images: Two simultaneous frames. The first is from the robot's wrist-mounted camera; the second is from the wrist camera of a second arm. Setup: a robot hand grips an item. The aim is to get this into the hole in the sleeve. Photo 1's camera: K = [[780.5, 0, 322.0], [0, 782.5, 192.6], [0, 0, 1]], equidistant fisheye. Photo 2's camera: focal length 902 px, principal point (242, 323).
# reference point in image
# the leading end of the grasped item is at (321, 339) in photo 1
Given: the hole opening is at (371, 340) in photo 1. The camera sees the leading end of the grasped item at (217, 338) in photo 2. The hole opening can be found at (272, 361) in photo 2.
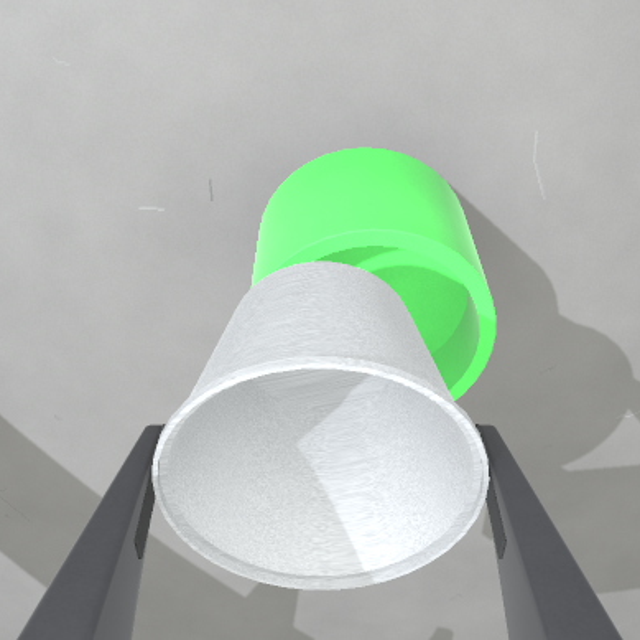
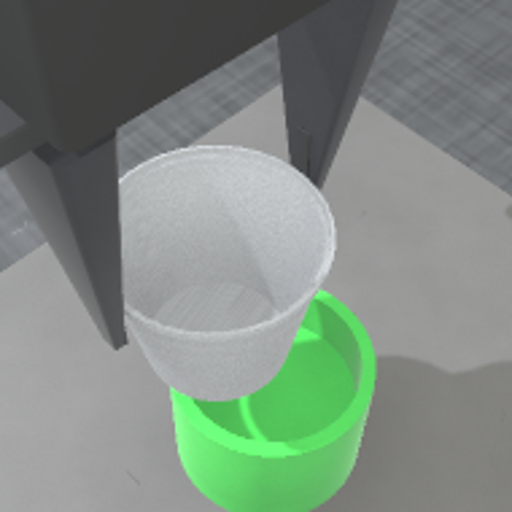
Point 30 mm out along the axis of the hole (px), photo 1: (378, 419)
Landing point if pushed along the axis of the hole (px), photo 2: (218, 362)
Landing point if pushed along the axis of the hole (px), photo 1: (321, 306)
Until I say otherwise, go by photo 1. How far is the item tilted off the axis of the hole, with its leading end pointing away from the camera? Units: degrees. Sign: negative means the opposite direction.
1
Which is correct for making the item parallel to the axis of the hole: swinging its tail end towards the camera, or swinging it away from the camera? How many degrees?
1° away
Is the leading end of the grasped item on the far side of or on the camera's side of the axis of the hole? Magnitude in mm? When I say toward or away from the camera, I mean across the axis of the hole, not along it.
11.3 mm to the camera's side
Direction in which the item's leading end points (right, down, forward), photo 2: [0.01, 0.56, 0.83]
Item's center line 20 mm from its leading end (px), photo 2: (215, 299)
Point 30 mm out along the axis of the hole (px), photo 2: (275, 305)
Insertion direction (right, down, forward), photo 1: [0.00, -0.45, 0.90]
